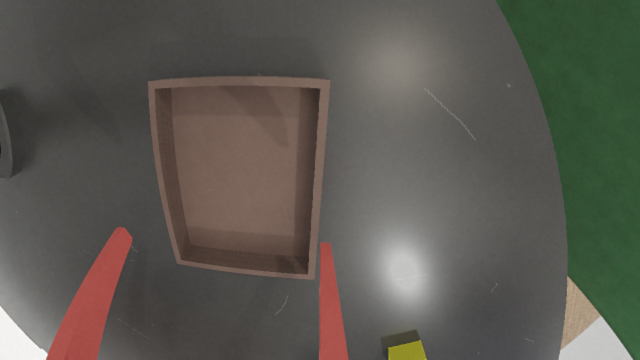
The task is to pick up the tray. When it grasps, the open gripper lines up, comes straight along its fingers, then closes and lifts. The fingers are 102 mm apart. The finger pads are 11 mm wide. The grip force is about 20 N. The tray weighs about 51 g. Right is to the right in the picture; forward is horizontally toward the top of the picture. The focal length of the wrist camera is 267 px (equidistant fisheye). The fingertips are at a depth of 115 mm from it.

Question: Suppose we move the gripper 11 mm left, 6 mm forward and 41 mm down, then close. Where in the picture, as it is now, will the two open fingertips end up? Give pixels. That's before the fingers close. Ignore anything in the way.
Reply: (147, 190) and (300, 195)

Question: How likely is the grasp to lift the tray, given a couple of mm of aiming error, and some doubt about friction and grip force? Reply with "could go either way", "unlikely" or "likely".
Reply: unlikely

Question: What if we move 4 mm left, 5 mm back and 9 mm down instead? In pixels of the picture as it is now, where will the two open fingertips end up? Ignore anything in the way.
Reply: (135, 231) and (312, 245)
